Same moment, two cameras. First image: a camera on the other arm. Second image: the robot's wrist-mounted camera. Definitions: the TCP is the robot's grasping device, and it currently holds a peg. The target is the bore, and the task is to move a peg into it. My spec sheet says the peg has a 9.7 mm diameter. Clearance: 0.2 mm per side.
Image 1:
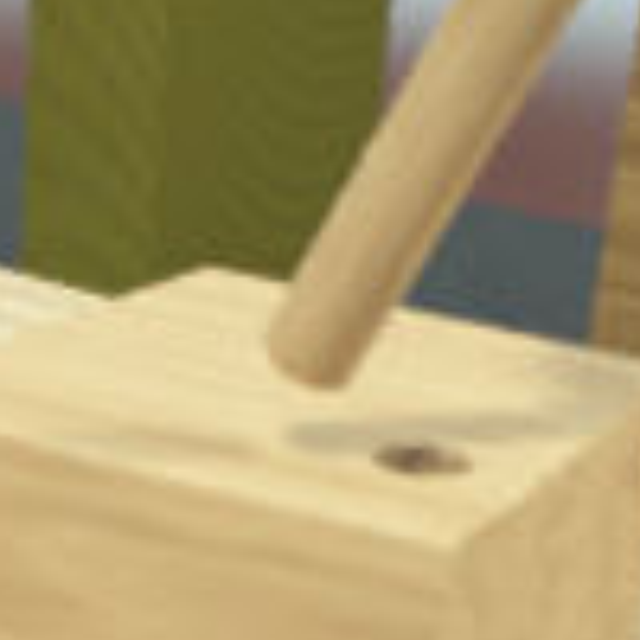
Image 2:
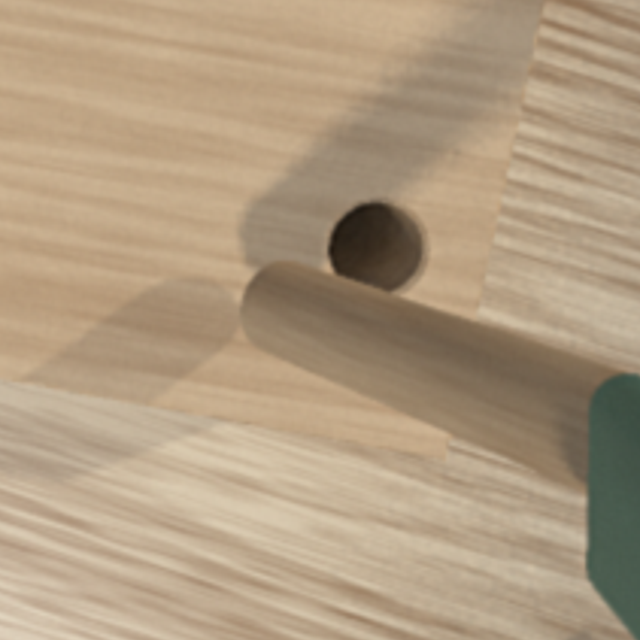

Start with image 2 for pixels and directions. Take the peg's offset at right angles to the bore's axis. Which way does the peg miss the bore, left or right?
left
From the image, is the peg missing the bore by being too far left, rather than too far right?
Yes
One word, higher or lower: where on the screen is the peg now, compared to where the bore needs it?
lower
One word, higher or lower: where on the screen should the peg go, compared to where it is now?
higher
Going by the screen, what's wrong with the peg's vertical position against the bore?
It's low
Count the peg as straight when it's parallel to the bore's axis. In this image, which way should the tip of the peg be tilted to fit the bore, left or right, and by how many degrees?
Right, 25 degrees
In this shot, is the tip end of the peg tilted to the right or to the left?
It's tilted to the left.
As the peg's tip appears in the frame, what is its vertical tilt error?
Tip tilted up
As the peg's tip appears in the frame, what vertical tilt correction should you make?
Tip tilted down
